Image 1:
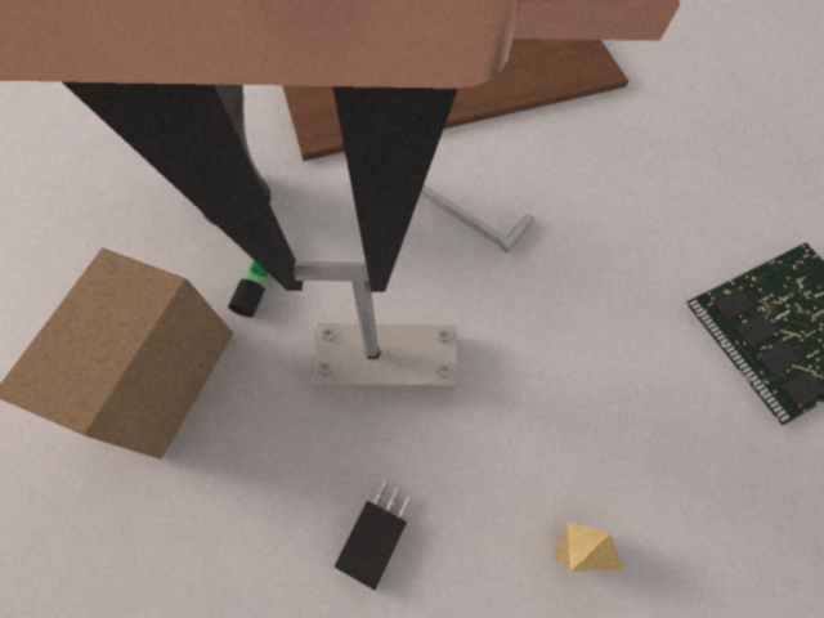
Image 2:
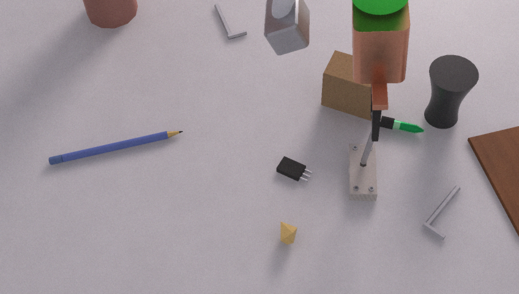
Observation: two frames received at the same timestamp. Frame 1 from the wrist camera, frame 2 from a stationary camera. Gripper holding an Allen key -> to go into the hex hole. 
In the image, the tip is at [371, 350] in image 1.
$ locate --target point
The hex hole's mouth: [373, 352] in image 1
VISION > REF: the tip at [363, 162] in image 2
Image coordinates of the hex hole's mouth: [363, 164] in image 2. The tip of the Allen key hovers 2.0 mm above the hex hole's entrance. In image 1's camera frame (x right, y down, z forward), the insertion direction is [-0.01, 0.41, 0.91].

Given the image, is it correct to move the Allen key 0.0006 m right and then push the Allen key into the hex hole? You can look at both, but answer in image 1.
Not yet. Tilt the Allen key's top 6 degrees to the near side, pivoting on its tip. Then make that move, and guide it straight in.
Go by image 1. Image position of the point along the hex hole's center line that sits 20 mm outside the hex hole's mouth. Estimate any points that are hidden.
[369, 333]
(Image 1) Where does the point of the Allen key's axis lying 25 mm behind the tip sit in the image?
[366, 319]
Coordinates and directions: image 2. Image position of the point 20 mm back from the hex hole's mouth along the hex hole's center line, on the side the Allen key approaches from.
[365, 152]
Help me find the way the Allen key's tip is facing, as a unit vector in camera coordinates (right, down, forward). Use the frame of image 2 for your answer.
[-0.07, 0.57, 0.82]
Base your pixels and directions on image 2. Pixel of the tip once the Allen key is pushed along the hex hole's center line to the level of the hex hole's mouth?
[363, 163]
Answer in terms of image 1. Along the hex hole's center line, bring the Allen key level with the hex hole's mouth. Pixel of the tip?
[371, 352]
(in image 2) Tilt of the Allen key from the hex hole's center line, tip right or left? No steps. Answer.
Left
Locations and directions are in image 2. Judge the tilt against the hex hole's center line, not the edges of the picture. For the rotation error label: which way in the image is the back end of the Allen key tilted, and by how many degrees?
Right, 6°
